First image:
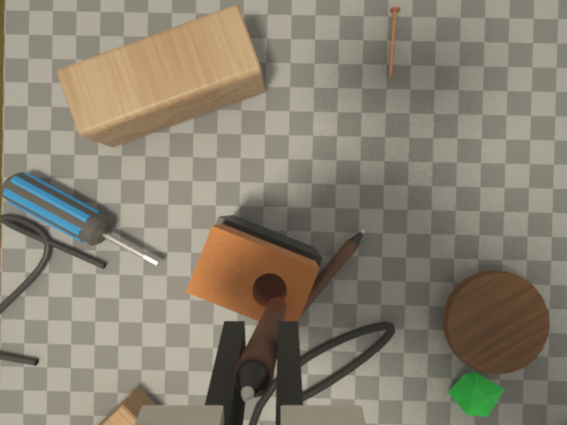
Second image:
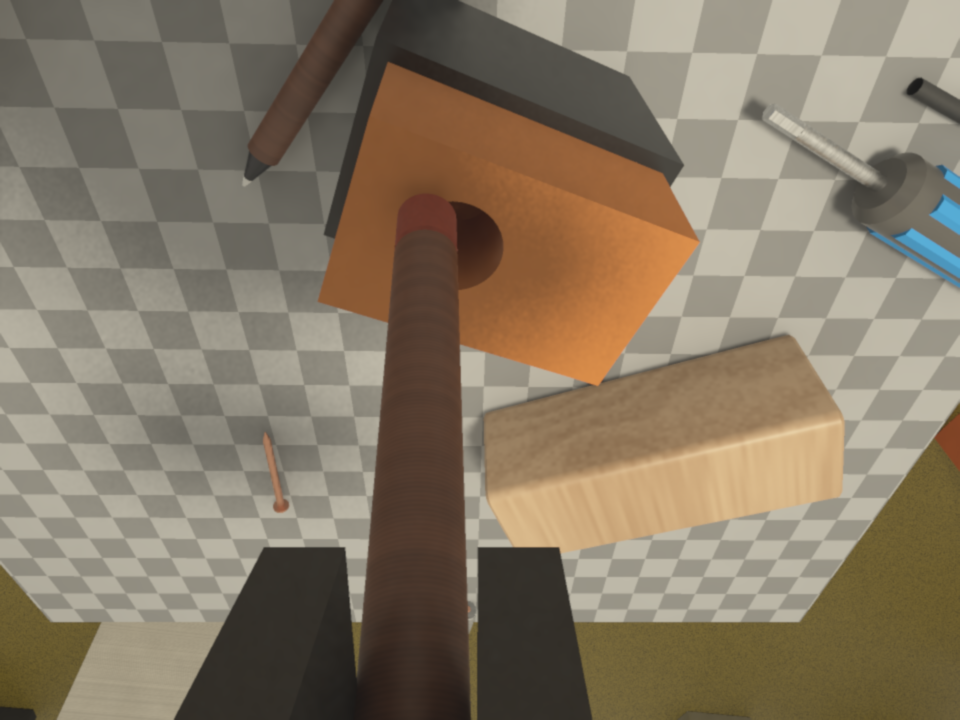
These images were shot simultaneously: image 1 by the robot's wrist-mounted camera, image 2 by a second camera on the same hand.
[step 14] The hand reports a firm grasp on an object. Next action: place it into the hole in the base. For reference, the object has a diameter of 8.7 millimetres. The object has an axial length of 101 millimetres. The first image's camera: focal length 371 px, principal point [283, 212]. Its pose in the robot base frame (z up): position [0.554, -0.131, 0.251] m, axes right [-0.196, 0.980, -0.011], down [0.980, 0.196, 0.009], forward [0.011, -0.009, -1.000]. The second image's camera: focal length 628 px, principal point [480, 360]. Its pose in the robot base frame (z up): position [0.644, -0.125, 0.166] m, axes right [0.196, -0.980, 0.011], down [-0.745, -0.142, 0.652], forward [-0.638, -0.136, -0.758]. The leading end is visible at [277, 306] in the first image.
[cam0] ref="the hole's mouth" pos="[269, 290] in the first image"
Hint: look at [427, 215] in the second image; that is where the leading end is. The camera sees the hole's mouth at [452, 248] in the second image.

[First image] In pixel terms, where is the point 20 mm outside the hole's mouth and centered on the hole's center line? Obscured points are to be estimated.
[267, 301]
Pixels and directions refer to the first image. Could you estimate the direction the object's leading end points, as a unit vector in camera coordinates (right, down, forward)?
[0.04, 0.08, 1.00]
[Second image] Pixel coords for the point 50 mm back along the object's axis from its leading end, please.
[418, 511]
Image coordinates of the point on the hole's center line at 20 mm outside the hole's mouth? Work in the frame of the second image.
[449, 324]
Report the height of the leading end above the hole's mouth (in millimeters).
1.9 mm
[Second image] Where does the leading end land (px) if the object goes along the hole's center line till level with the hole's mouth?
[427, 209]
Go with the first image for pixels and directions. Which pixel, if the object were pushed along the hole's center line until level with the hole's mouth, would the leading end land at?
[277, 304]
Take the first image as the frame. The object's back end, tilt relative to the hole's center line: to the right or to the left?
left
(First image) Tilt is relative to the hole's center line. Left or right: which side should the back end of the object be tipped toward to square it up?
Right
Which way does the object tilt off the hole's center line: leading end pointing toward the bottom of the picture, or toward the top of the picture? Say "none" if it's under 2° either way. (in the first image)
down
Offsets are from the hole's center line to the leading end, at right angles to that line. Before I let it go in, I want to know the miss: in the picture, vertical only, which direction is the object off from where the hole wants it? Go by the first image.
Down
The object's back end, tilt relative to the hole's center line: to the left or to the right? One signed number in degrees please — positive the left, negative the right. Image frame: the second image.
-2
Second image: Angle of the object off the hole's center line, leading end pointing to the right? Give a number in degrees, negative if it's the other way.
-2
